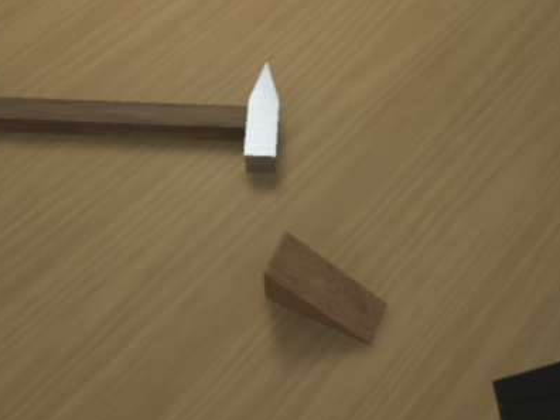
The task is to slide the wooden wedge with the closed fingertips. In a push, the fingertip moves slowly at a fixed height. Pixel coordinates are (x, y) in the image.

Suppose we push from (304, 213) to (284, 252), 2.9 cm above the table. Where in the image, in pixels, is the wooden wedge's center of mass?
(312, 287)

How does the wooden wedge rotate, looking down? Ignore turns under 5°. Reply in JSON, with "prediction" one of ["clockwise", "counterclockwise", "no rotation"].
{"prediction": "counterclockwise"}
